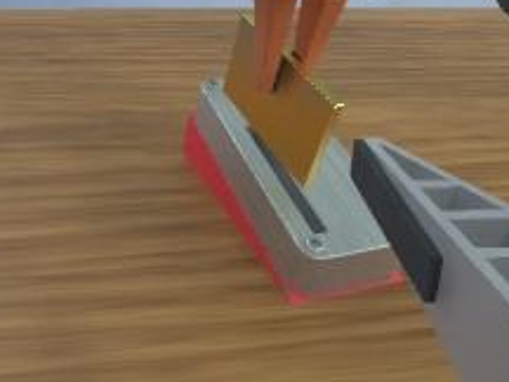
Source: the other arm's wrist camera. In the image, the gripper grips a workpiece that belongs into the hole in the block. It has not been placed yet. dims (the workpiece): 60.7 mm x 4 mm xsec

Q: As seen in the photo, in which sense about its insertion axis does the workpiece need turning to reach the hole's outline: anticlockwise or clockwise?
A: clockwise

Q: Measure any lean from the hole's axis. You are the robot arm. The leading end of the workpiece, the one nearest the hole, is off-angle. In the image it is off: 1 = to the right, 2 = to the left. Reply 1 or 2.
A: 2

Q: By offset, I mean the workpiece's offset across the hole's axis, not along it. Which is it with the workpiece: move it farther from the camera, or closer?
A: Move it closer to the camera, 8 mm.

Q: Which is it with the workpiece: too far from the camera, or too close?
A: Too far from the camera, 8 mm.

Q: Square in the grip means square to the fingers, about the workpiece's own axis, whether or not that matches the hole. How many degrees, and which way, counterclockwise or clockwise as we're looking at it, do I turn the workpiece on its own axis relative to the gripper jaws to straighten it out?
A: 8 degrees clockwise

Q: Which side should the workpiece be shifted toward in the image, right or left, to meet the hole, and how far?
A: Right, 11 mm

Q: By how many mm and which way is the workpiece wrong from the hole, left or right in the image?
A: 11 mm left
